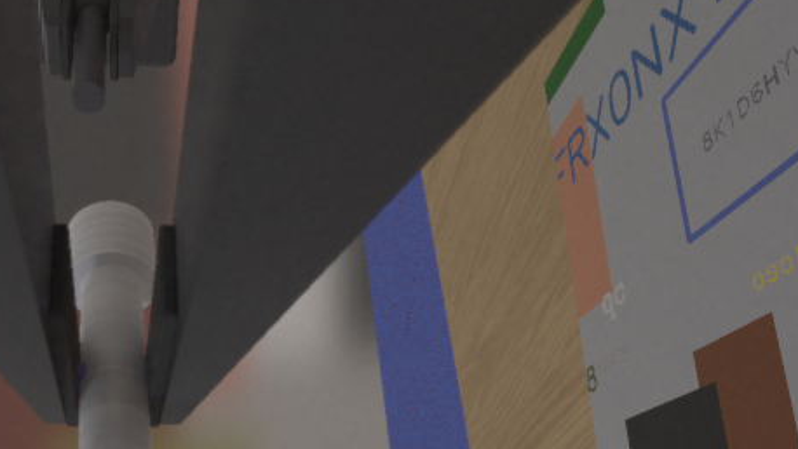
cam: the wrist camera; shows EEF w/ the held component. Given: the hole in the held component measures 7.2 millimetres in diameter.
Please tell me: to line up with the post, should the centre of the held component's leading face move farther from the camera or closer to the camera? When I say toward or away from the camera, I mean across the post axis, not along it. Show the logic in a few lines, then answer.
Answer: Leading end at (110, 235), post at (88, 98)
Gap along the axis ≈ 28.7 mm
Pushed straight on, it lands at (111, 143)
Its miss has a component of 44.4 px farther from the camera
Scale that way ≈ 4.4 px/mm
Offset = 44.4 / 4.4 = 10.1 mm
Answer: Closer
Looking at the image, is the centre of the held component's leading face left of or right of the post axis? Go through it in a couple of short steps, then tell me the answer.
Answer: Leading end at (110, 235), post at (88, 98)
Gap along the axis ≈ 28.7 mm
Pushed straight on, it lands at (111, 143)
Its miss has a component of 23.7 px right
Scale that way ≈ 4.82 px/mm
Offset = 23.7 / 4.82 = 4.9 mm
Answer: Right
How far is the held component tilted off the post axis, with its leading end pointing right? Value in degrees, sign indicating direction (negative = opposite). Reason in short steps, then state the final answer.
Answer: Leading end at (110, 235)
30 mm back along its center line: (113, 358)
If it were straight, that would be at (108, 359)
The difference has a component of 4.3 px right
At about 6.04 px/mm, that's 4.3 / 6.04 = 0.7 mm
Its rear end leans asin(0.7 / 30) = 1° that way, so its leading end points left
Answer: -1
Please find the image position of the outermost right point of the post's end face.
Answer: (105, 99)
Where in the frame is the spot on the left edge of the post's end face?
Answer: (72, 97)
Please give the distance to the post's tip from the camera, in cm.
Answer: 15.0 cm
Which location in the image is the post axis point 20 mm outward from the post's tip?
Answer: (85, 160)
